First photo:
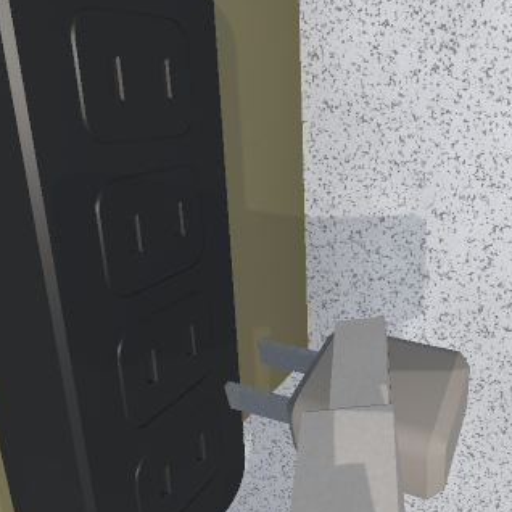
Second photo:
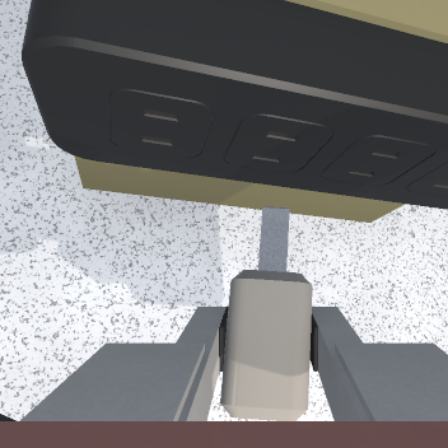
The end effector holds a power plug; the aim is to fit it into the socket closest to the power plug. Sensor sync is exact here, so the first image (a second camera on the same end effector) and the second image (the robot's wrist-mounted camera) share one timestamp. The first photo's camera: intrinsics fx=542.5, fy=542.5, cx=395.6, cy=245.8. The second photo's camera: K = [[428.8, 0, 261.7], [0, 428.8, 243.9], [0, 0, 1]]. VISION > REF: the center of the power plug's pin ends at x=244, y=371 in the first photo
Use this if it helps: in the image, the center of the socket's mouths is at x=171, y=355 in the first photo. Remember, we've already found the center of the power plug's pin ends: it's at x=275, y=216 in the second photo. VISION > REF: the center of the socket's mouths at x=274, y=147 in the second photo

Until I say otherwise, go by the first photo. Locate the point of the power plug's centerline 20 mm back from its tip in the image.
x=332, y=393
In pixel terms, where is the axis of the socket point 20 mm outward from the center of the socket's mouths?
x=250, y=371
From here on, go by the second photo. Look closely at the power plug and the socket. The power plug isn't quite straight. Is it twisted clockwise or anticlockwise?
anticlockwise
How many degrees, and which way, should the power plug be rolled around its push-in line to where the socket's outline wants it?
17° clockwise.
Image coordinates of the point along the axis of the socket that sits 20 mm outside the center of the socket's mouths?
x=273, y=221
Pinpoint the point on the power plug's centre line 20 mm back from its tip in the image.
x=270, y=297
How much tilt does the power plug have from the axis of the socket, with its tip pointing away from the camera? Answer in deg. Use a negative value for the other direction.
1
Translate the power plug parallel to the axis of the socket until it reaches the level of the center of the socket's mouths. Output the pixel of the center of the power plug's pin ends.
x=276, y=146
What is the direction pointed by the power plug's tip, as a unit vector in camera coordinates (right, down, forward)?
[0.07, -0.96, 0.27]
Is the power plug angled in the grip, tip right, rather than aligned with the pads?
yes
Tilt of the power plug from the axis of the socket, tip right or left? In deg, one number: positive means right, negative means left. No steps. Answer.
3
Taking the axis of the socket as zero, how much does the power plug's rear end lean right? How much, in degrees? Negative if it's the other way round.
-3
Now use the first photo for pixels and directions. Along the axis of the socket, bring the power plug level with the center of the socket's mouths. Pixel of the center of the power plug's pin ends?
x=169, y=356
